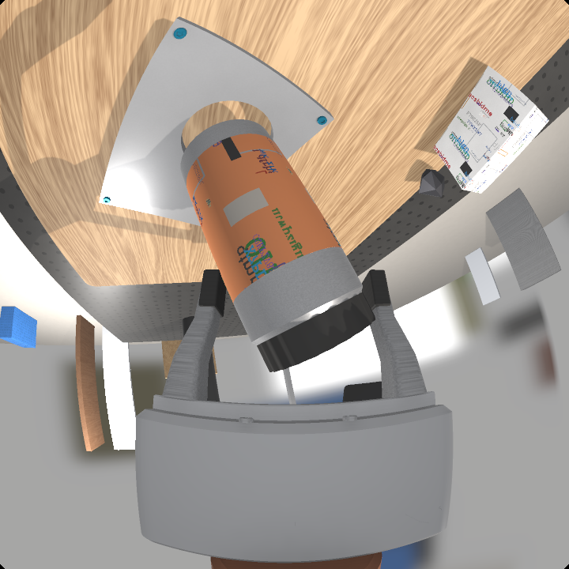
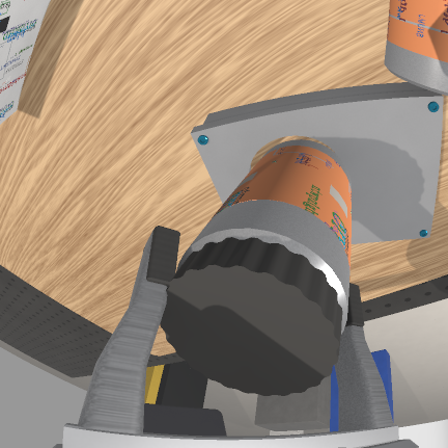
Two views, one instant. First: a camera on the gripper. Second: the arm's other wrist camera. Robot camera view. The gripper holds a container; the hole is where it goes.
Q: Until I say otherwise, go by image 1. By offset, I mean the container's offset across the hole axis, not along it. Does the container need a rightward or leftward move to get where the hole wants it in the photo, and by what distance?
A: Rightward, 1.4 mm

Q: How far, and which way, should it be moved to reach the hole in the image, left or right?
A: 1.4 mm right

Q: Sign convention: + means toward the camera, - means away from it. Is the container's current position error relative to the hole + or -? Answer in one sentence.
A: The error is -.

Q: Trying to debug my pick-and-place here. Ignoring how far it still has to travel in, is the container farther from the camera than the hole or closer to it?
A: Farther

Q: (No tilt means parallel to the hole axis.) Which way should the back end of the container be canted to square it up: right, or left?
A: It should be canted left.

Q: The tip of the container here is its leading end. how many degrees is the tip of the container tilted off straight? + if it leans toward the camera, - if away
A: +6°
